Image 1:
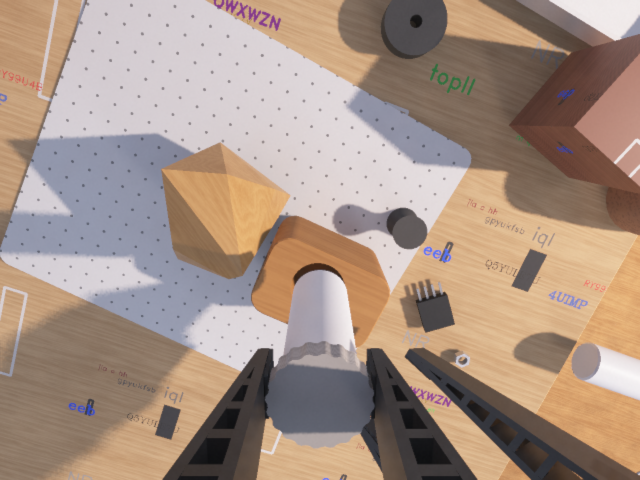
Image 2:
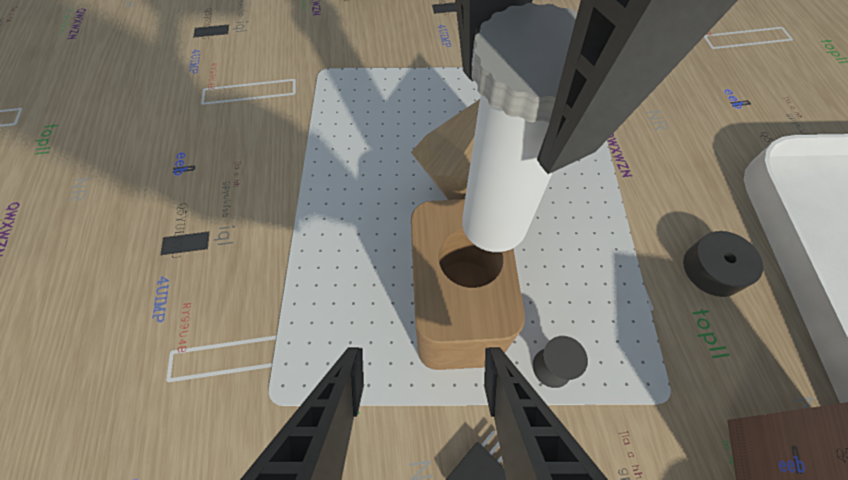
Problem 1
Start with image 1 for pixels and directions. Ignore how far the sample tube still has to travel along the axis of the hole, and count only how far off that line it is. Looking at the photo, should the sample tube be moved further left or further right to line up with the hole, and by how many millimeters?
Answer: Further left, 1.2 mm
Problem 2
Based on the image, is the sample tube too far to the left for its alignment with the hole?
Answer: No
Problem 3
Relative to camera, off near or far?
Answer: Near
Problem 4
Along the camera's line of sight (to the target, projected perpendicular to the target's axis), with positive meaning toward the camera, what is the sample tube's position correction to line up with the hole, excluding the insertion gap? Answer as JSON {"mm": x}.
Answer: {"mm": -7.5}
